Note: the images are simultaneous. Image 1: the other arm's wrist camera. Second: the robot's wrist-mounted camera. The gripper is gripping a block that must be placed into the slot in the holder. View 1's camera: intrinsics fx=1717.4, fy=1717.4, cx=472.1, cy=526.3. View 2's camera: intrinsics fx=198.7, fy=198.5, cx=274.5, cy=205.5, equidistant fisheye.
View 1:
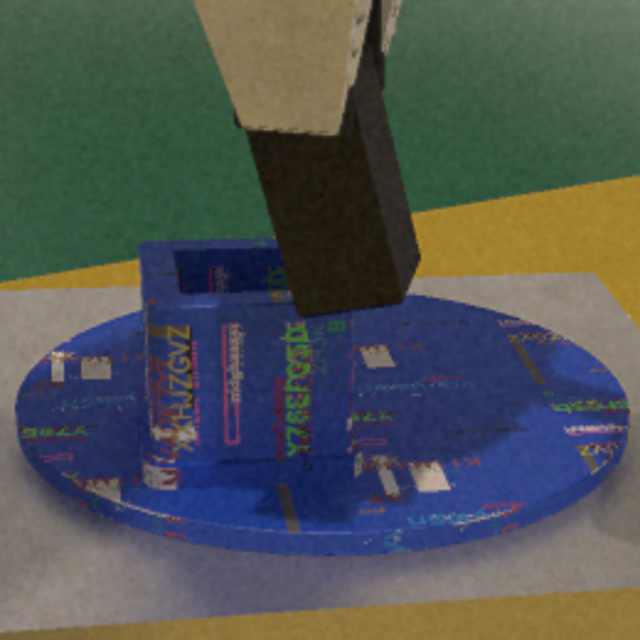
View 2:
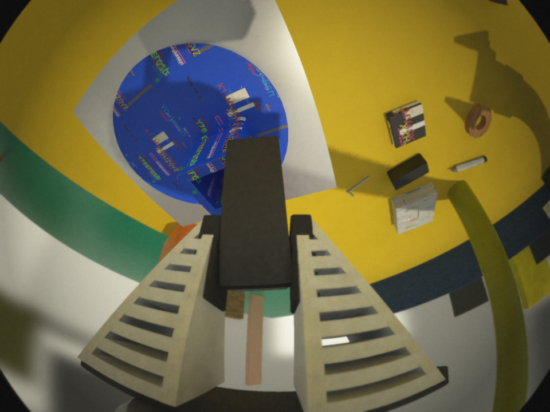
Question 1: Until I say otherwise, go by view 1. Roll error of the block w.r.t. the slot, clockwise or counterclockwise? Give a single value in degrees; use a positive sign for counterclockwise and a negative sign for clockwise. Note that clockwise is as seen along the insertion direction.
-20.3
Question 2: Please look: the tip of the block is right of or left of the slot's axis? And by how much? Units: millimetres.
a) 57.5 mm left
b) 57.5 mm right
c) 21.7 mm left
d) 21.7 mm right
d
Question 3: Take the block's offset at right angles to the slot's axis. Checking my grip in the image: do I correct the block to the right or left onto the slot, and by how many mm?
Left, 21.7 mm
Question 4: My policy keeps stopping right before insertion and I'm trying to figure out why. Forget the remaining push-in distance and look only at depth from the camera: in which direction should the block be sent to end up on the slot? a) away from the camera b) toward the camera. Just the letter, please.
a
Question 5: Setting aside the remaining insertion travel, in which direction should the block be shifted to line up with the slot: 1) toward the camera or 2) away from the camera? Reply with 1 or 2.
2
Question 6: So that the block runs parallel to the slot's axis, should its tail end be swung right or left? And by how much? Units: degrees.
right, 14.6°
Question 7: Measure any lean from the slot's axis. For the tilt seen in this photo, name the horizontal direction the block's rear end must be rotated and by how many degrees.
Right, 14.6°
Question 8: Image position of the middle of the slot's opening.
(242, 269)
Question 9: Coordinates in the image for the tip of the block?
(362, 291)
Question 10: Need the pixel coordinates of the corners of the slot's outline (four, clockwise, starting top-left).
(172, 250), (300, 246), (316, 289), (180, 294)
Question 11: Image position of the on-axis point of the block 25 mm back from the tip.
(326, 156)
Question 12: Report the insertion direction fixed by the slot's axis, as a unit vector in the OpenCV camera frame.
[-0.04, 0.89, 0.46]
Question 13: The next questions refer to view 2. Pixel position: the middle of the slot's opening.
(221, 190)
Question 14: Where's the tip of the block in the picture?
(254, 152)
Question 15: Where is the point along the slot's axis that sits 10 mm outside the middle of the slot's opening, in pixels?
(217, 204)
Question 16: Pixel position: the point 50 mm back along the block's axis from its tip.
(258, 281)
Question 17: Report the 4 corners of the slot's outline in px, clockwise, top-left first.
(190, 181), (229, 166), (252, 199), (215, 209)
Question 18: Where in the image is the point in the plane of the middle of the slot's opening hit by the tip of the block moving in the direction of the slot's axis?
(256, 145)
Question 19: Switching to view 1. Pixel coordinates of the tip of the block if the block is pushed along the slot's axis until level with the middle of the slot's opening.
(361, 321)
